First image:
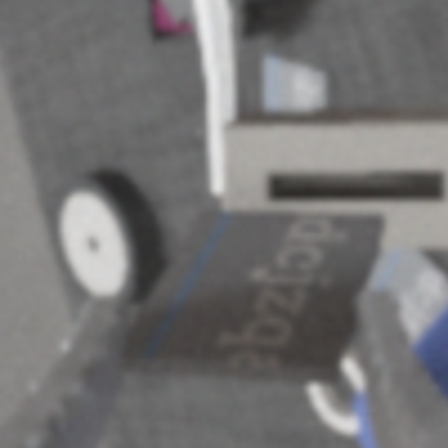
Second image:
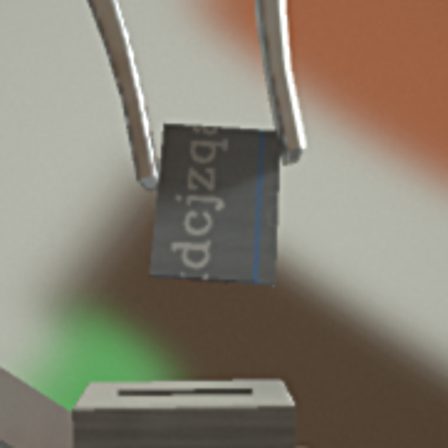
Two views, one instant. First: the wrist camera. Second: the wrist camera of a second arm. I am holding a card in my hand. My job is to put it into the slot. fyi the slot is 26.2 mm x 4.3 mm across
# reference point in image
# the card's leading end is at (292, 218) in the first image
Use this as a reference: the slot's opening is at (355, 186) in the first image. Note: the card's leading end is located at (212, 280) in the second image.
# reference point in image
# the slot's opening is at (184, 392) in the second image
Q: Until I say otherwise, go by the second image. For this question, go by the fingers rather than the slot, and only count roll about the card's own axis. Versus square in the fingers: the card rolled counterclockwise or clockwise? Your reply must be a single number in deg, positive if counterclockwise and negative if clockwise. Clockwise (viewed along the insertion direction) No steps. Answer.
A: 5
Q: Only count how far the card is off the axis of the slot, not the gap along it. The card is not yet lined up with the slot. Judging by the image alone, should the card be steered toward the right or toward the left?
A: Toward the left
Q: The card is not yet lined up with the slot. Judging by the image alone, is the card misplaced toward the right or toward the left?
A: Toward the right
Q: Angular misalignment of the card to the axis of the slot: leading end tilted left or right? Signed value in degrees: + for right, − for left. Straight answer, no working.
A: -5
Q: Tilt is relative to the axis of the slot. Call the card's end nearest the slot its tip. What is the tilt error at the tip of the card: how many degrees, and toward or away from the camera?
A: 18° toward the camera
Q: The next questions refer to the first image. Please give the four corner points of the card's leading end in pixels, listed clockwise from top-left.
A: (203, 208), (384, 212), (385, 227), (205, 222)
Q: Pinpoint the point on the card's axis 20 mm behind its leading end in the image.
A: (252, 305)
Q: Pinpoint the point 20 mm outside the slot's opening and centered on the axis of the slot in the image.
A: (337, 211)
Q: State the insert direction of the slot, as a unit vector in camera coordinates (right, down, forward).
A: [0.20, 0.04, 0.98]
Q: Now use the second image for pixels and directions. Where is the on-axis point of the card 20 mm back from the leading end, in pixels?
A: (218, 183)
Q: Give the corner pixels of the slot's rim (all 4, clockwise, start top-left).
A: (117, 390), (251, 388), (253, 394), (114, 396)
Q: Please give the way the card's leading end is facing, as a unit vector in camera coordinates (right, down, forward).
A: [-0.07, 0.96, -0.28]
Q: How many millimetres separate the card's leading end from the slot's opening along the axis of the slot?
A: 21.3 mm
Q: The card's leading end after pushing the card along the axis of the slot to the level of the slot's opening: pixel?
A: (214, 391)
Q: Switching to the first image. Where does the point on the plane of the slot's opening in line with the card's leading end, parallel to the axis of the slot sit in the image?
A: (316, 190)
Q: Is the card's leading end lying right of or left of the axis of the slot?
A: Left
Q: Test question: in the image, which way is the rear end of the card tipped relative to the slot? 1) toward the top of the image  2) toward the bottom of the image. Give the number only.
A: 2
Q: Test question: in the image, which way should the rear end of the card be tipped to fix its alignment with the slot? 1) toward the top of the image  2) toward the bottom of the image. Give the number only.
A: 1
